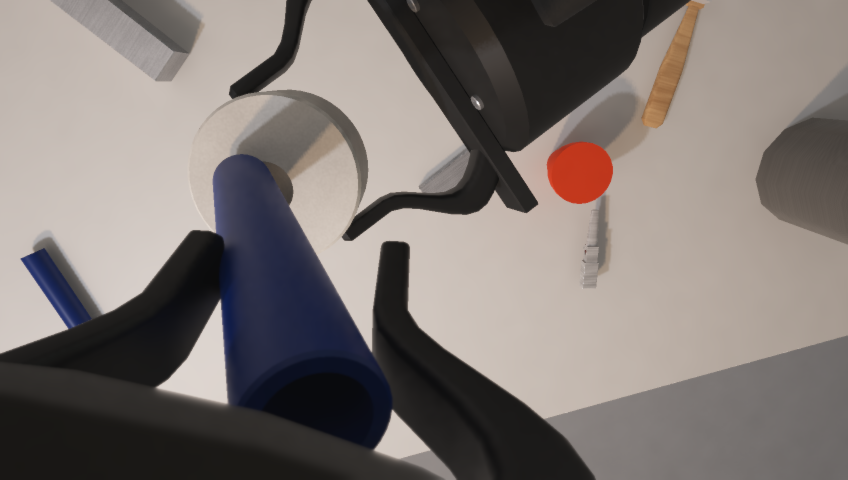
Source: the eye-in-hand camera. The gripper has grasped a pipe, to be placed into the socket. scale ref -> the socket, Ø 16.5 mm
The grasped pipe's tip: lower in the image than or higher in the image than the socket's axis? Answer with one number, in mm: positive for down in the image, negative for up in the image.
-2.8

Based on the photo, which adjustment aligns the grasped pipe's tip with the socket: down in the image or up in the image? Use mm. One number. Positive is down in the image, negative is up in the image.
2.8

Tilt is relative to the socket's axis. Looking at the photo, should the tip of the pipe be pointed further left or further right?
It should be pointed further right.

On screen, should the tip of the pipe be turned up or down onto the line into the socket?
down

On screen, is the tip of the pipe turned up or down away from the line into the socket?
up

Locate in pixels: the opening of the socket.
(264, 189)

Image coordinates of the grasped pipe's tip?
(242, 182)

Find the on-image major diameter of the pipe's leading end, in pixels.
60 px

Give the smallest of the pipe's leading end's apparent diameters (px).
55 px

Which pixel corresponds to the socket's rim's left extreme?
(236, 189)

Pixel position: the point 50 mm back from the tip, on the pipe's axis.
(259, 237)

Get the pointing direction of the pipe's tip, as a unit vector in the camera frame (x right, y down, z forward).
[-0.37, -0.32, 0.87]

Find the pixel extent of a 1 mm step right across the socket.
3.5

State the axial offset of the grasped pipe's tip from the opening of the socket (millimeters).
3.0 mm

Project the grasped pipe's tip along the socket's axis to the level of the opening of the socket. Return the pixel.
(246, 180)
